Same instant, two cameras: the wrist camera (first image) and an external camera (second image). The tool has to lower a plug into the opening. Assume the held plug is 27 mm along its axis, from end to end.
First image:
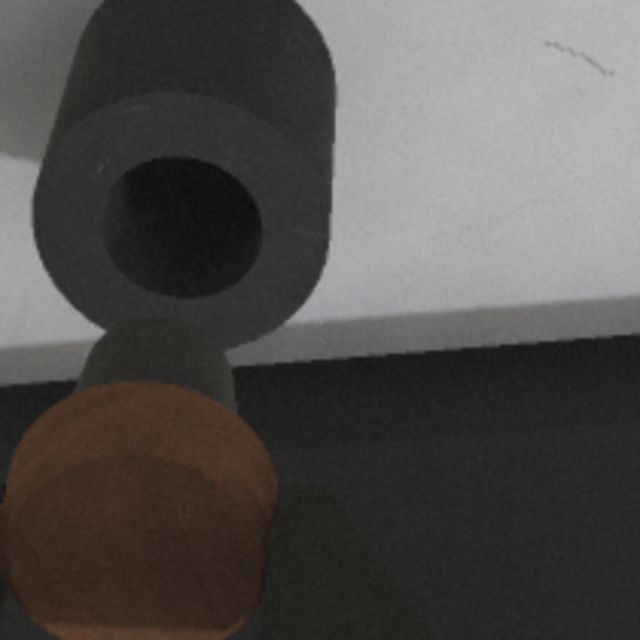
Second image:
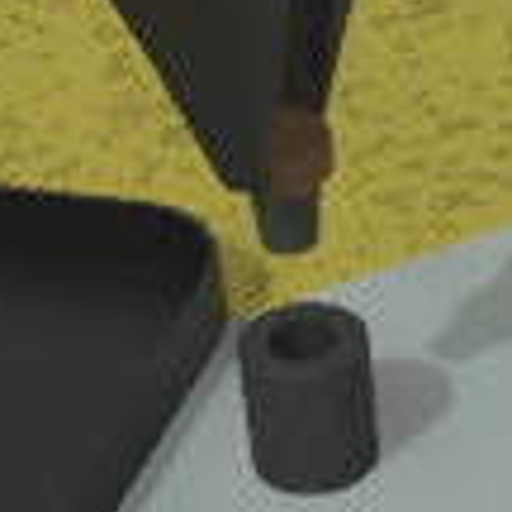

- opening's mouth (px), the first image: (181, 229)
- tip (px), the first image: (158, 380)
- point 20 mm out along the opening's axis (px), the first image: (163, 335)
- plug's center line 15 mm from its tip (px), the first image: (146, 473)
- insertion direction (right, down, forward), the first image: [-0.03, -0.60, 0.80]
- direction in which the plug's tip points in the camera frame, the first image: [-0.06, -0.57, 0.82]
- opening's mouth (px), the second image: (302, 339)
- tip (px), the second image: (289, 237)
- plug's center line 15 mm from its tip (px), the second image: (284, 180)
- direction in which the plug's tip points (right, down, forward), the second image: [0.03, 0.76, 0.65]
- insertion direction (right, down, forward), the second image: [0.06, 0.79, 0.61]
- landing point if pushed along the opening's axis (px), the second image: (301, 340)
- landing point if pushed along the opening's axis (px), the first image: (183, 229)
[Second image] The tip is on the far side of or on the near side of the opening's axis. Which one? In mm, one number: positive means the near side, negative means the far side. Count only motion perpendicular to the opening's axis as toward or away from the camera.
0.2
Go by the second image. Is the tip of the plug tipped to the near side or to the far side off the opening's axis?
far side
